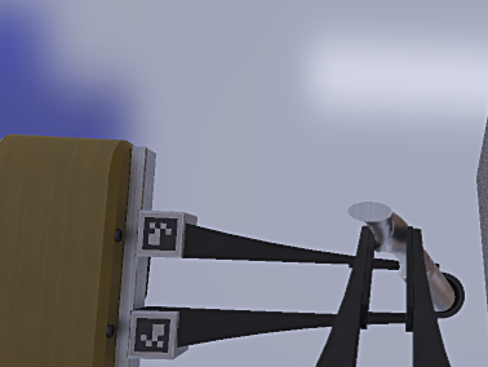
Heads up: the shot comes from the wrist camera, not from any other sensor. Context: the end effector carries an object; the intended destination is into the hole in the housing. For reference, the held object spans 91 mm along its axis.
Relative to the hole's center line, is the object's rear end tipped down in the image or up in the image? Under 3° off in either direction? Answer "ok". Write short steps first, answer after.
Leading end at (440, 297)
50 mm back along its center line: (409, 260)
If it were straight, that would be at (454, 307)
The difference has a component of 47.2 px up in the image
At about 3.66 px/mm, that's 47.2 / 3.66 = 12.9 mm
Its rear end leans asin(12.9 / 50) = 15° that way, so its leading end points down in the image
Final answer: Up

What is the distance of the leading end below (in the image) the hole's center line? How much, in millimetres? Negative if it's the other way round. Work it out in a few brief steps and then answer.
Leading end at (440, 297), hole at (442, 295)
Gap along the axis ≈ 11.3 mm
Pushed straight in, it lands at (437, 295)
Its miss has a component of 0.1 px down in the image
Scale that way ≈ 2.75 px/mm
Offset = 0.1 / 2.75 = 0.0 mm
Final answer: 0.0

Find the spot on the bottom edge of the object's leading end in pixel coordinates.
(439, 309)

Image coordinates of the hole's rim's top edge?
(441, 277)

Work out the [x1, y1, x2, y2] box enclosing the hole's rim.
[424, 278, 459, 312]

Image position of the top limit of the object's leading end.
(440, 285)

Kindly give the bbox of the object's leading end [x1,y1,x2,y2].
[428, 285, 452, 309]

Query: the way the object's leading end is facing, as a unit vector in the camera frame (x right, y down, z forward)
[0.26, 0.36, 0.90]

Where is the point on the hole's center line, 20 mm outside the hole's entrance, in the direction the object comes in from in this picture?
(446, 298)
